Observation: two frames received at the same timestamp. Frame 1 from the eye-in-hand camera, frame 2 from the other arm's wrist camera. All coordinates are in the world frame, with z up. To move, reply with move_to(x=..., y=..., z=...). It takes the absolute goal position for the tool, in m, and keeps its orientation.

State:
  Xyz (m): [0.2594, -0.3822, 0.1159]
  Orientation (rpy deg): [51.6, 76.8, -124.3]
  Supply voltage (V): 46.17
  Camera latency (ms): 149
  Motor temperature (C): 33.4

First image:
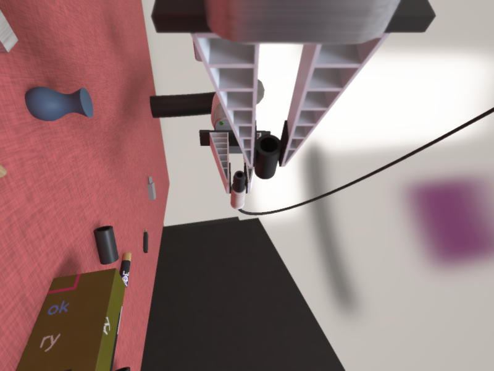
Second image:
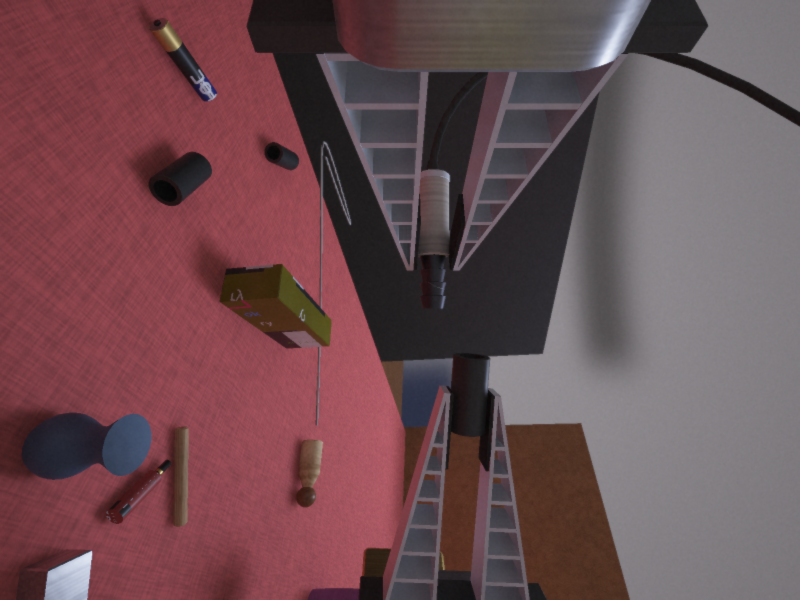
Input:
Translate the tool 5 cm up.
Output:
move_to(x=0.2594, y=-0.3822, z=0.1659)
